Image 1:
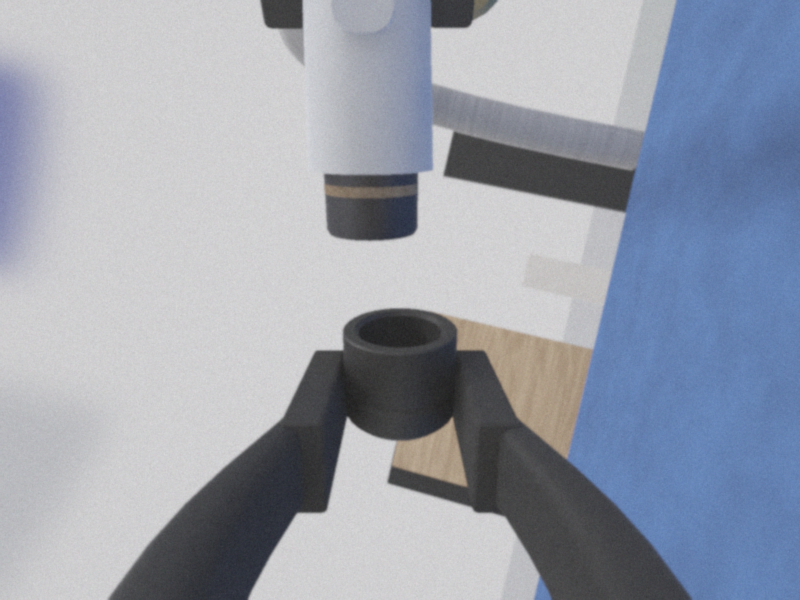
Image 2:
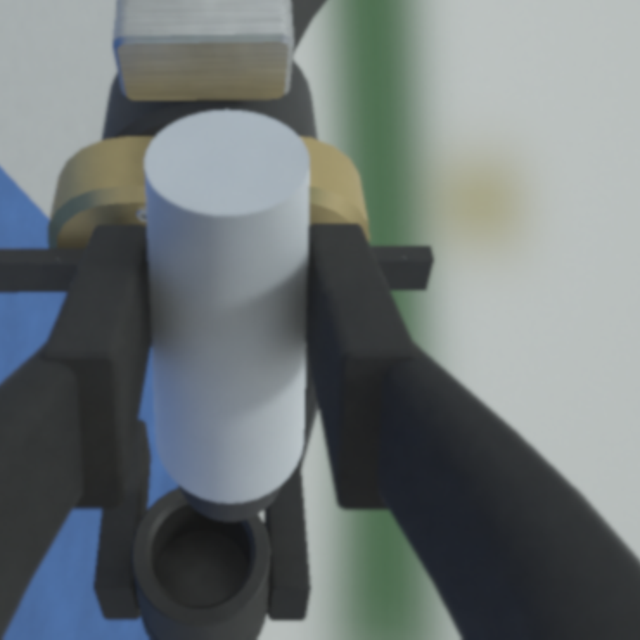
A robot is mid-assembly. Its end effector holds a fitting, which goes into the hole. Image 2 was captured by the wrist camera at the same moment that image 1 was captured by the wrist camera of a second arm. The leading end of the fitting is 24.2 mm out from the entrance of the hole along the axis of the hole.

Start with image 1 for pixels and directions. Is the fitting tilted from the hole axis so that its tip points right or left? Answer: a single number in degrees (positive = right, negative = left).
0
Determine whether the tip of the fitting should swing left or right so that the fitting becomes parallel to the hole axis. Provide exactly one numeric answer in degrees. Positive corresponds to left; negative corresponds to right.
0
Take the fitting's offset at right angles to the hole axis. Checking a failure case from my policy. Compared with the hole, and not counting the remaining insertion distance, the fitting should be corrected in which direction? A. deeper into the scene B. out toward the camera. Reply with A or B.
A
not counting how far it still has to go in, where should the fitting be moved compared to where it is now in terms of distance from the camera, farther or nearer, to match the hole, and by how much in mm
farther, 2.7 mm
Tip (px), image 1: (372, 231)
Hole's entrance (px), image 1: (399, 327)
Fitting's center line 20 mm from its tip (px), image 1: (370, 135)
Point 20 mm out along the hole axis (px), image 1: (399, 247)
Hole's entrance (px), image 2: (200, 548)
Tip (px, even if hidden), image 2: (229, 470)
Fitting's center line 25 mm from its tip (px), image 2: (228, 390)
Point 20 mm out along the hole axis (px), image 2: (197, 497)
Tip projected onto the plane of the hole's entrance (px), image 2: (230, 534)
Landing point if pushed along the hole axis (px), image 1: (374, 332)
